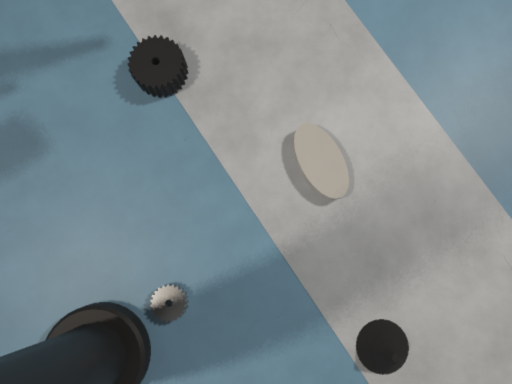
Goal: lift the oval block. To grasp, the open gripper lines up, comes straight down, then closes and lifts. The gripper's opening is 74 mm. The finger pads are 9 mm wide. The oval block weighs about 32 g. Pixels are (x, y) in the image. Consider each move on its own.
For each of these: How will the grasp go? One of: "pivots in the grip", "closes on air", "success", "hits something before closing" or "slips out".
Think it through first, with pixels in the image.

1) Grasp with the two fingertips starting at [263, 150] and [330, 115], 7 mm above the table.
Way in: clear.
The fingers overlap it by 8 mm from their tips.
They meet a corner or a slope.
That's too steep for friction to hold.
Answer: slips out

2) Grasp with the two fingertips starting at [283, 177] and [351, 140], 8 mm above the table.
Way in: clear.
The fingers overlap it by 6 mm from their tips.
Width at the pads: 39 mm
Once gripped, the pads press on it head-on.
Weight: about 32 g
Center of mass: [320, 161], 3 mm horizontally from the middle of where it's gripped
The pads can hold that.
Answer: success

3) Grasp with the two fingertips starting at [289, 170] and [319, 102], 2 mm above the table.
Way in: clear.
The fingers overlap it by 12 mm from their tips.
They meet a corner or a slope.
That's too steep for friction to hold.
Answer: slips out

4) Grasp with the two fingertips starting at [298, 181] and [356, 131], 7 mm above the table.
Way in: clear.
The fingers overlap it by 8 mm from their tips.
Width at the pads: 41 mm
Once gripped, the pads press on it about 5° from head-on.
Weight: about 32 g
Center of mass: [320, 161], 1 mm horizontally from the middle of where it's gripped
The pads can hold that.
Answer: success

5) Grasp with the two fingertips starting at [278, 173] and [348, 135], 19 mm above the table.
Way in: clear.
Between the pads: nothing. They close 5 mm short of it.
Answer: closes on air

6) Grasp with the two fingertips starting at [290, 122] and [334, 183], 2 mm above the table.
Way in: a finger hits the oval block at [340, 180].
Answer: hits something before closing

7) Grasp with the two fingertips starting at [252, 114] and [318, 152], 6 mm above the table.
Way in: a finger hits the oval block at [321, 147].
Answer: hits something before closing

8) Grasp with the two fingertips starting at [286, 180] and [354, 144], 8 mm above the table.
Way in: clear.
The fingers overlap it by 6 mm from their tips.
Width at the pads: 40 mm
Once gripped, the pads press on it head-on.
Weight: about 32 g
Center of mass: [320, 161], 1 mm horizontally from the middle of where it's gripped
The pads can hold that.
Answer: success
